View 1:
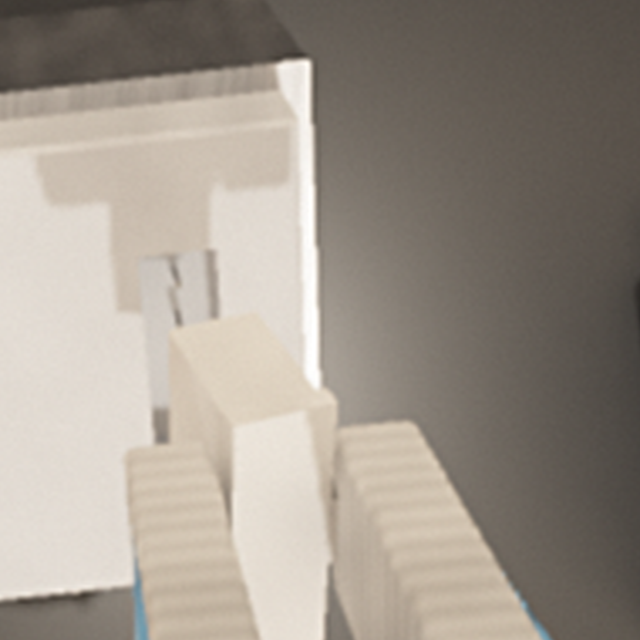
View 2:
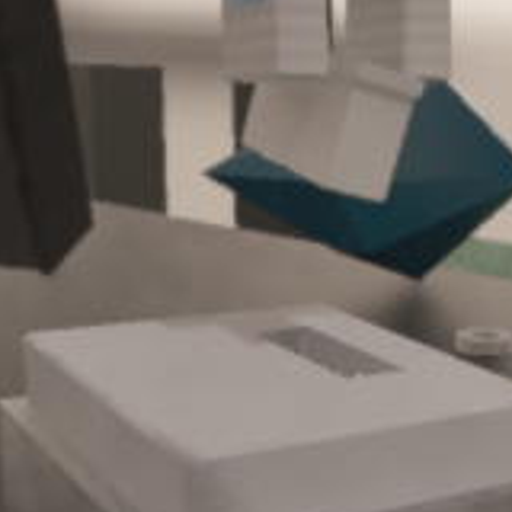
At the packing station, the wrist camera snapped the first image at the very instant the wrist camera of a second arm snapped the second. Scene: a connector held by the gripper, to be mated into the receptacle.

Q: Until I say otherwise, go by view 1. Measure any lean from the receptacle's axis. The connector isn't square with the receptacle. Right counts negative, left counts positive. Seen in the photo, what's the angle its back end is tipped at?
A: -13°

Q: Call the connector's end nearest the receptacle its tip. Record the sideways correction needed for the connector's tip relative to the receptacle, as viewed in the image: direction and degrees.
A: Right, 13°

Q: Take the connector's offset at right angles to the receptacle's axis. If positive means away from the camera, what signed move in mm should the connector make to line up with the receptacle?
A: +5.0 mm

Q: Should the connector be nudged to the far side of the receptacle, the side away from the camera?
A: Yes

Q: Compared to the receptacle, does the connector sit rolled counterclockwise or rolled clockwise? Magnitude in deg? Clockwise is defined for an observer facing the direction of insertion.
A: Clockwise, 1 deg

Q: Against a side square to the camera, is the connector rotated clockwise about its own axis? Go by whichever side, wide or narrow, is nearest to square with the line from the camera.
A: Yes

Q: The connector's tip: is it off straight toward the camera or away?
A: Toward, by 9°.
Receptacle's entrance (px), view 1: [185, 361]
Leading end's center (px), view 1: [211, 435]
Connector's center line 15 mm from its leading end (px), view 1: [277, 540]
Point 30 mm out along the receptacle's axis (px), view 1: [224, 522]
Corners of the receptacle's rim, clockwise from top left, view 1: [137, 257], [216, 248], [229, 458], [155, 466]
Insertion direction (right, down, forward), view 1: [-0.04, -0.41, 0.91]
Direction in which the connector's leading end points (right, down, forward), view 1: [-0.29, -0.48, 0.83]
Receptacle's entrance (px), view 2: [325, 350]
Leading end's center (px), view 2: [308, 171]
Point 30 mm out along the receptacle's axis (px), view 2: [326, 121]
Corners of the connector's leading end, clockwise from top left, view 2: [240, 143], [294, 158], [383, 203], [324, 188]
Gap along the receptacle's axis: 23.1 mm
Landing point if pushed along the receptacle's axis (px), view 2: [308, 342]
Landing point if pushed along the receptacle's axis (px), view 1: [182, 322]
